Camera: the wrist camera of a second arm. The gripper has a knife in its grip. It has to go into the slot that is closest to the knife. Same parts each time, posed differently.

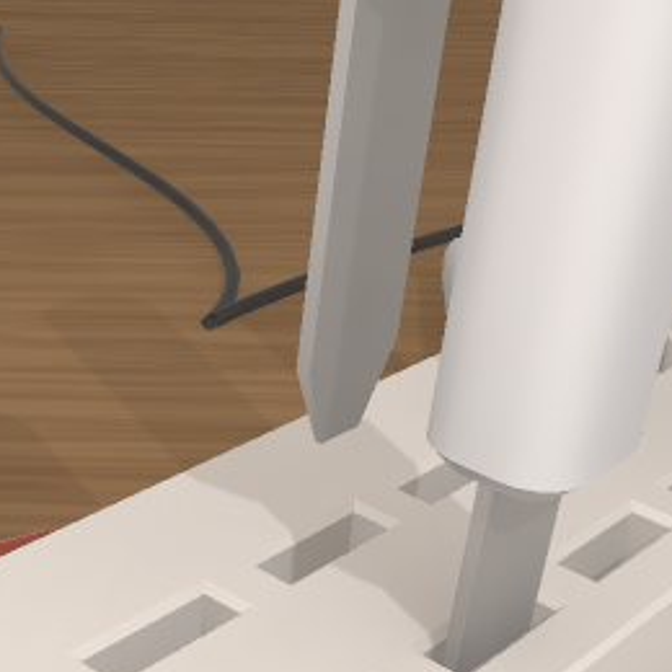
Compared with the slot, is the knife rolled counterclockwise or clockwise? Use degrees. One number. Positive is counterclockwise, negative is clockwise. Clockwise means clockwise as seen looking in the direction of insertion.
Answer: 0.0

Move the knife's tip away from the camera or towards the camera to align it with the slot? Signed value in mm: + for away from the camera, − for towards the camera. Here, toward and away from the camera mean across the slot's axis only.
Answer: 0.2

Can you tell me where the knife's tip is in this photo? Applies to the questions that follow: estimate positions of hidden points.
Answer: (336, 433)

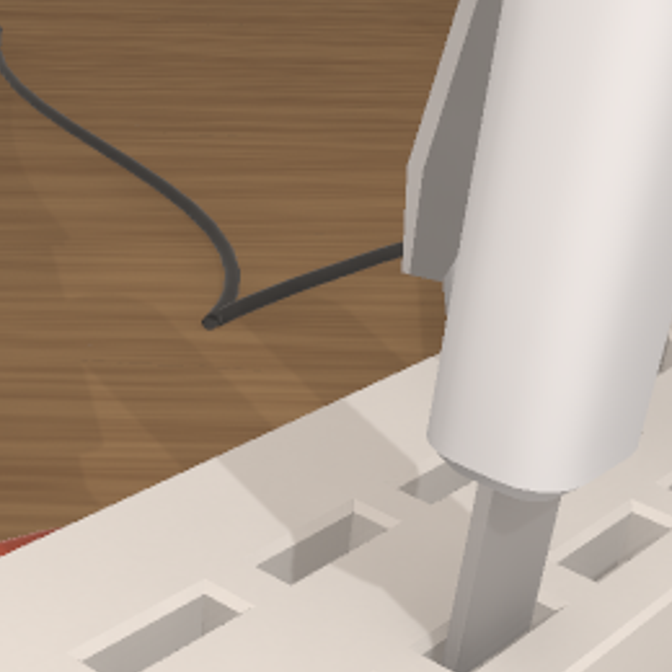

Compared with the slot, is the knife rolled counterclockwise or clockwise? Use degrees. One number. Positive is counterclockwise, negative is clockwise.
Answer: 0.5

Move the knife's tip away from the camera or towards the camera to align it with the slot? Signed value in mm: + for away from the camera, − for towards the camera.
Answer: 3.4

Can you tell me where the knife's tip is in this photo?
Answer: (422, 277)

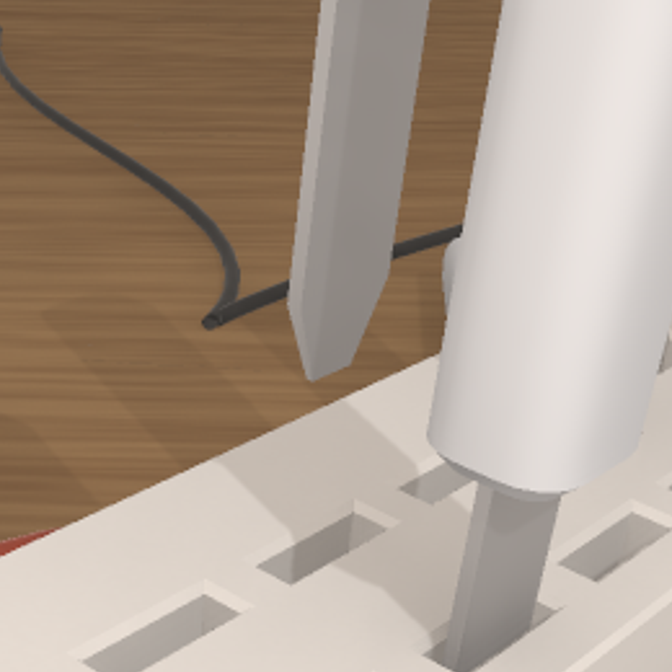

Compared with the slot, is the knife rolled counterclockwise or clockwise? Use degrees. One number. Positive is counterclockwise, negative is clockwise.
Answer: 0.0

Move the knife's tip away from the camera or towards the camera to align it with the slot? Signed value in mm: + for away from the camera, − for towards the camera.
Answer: -3.1

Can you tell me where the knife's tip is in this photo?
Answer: (328, 371)
